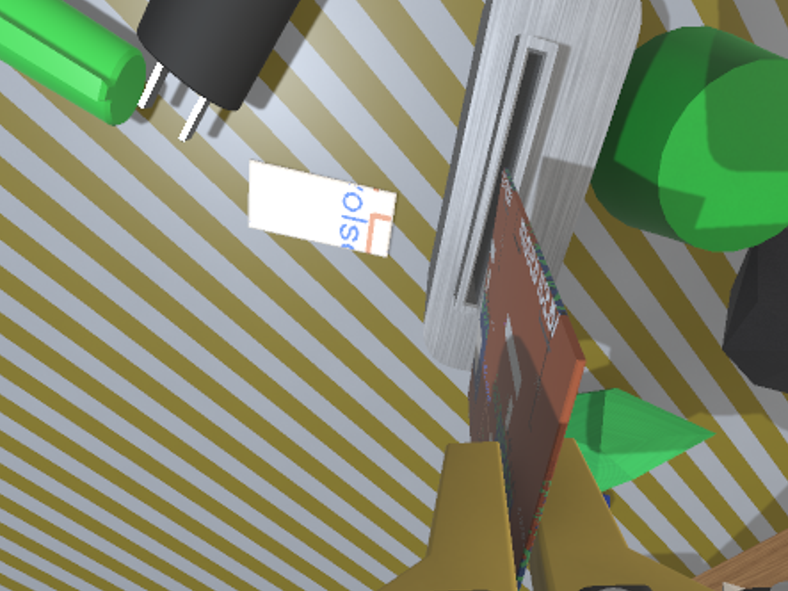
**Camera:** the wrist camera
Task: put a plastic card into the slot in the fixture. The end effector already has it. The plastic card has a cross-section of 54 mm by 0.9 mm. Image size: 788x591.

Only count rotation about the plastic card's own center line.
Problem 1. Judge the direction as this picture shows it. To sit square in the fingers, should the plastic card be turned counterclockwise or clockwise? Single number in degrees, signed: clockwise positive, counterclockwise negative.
-10
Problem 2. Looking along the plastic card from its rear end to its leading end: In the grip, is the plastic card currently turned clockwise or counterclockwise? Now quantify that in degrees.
10° clockwise
